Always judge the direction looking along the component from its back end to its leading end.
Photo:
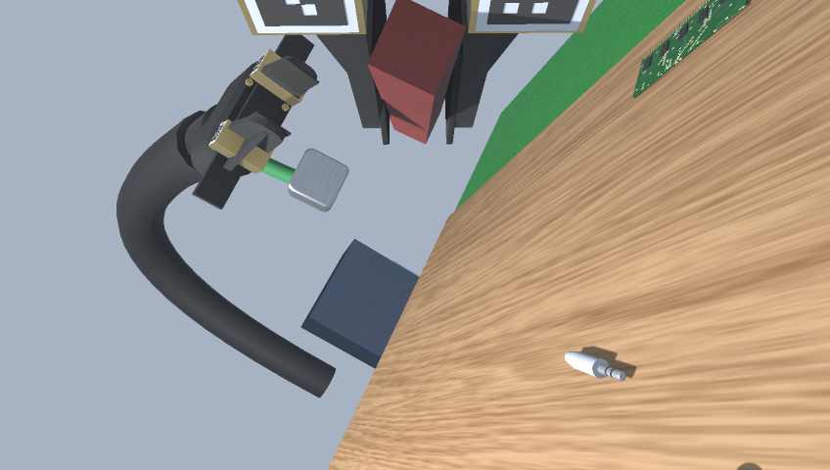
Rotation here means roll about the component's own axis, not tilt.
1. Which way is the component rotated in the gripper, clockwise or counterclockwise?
Clockwise

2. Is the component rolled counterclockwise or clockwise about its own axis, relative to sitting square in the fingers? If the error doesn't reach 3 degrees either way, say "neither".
Clockwise
